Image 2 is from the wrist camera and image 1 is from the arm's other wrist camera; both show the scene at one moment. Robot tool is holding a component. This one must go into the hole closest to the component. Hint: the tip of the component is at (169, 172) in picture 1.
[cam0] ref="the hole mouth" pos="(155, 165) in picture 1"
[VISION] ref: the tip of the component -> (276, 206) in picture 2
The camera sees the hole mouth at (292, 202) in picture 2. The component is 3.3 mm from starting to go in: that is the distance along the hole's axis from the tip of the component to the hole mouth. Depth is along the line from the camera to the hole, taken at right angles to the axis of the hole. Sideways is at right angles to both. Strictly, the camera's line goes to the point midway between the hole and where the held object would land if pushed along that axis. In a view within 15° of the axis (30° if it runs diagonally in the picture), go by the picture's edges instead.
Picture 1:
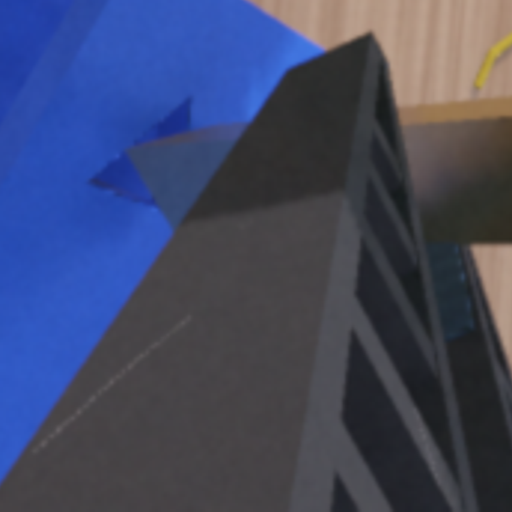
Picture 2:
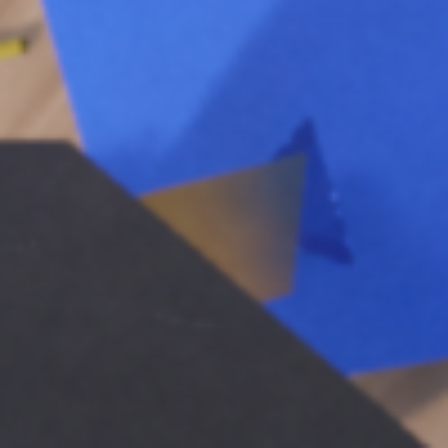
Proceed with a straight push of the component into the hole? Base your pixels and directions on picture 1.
Not yet. Tilt the component's tail end 20° toward the bottom of the picture, pivoting on its tip. Roll it 31° anticlockwise, as seen from its tail end. Then slide it straight in.
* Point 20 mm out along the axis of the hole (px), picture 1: (248, 216)
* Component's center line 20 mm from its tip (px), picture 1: (287, 165)
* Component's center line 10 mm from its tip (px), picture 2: (201, 227)
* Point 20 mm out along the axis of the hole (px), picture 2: (191, 231)
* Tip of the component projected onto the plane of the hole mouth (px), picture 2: (291, 202)
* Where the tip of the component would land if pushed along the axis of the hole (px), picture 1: (155, 165)

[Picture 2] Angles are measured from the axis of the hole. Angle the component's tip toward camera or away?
away

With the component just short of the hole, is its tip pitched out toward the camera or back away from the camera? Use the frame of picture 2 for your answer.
Out toward the camera
